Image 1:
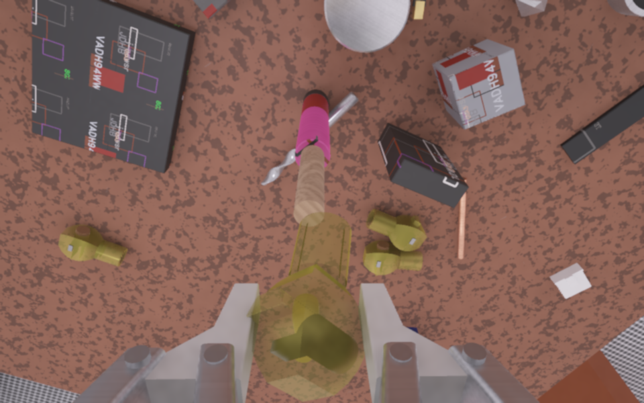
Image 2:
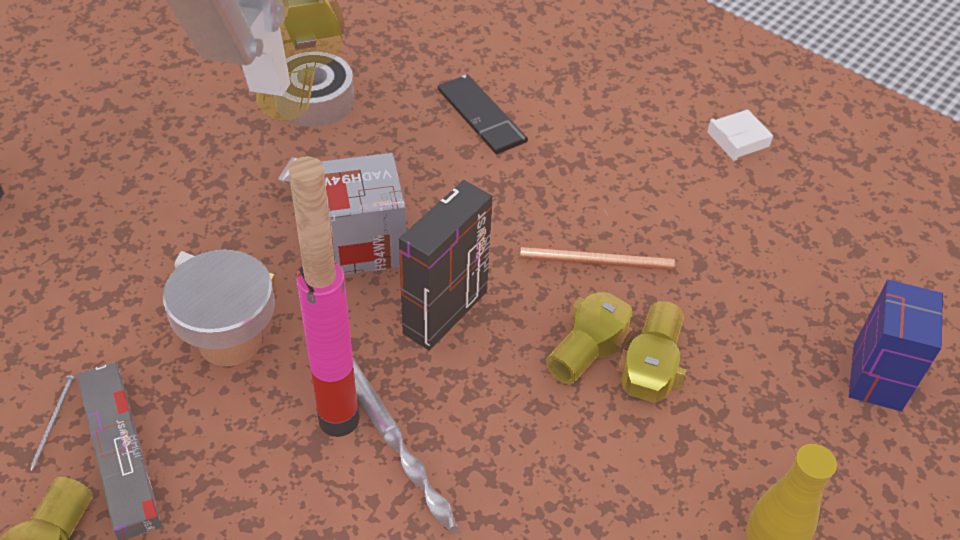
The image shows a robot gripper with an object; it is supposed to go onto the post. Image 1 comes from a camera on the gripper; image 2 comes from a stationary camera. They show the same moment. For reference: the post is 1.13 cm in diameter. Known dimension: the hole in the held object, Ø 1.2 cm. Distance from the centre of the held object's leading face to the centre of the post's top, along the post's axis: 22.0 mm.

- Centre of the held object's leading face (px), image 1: [325, 229]
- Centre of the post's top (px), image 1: [309, 213]
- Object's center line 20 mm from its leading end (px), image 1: [316, 284]
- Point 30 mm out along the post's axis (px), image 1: [305, 265]
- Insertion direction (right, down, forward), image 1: [-0.01, -0.50, 0.87]
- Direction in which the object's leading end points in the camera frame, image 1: [0.11, -0.69, 0.71]
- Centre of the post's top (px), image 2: [306, 168]
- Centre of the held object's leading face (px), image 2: [282, 100]
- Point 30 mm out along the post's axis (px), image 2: [296, 96]
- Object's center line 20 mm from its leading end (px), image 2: [288, 58]
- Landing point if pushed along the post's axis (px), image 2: [290, 152]
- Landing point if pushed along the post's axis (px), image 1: [325, 195]
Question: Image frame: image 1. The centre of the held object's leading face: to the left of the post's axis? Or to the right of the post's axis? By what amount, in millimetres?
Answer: 6 mm right
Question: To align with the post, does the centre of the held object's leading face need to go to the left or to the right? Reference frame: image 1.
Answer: Left
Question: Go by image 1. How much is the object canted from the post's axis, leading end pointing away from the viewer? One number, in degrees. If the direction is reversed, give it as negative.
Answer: -15
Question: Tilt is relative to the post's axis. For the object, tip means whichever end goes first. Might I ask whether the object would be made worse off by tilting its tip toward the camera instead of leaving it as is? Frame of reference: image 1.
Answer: Yes
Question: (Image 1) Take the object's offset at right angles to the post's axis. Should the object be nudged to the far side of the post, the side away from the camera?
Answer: Yes
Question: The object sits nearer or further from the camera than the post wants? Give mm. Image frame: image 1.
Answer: Nearer, 8 mm.
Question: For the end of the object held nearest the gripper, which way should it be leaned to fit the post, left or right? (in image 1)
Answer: right
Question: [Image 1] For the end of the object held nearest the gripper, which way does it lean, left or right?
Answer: left
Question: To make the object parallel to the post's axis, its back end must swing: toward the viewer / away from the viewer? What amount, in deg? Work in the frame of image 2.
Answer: 12 degrees away
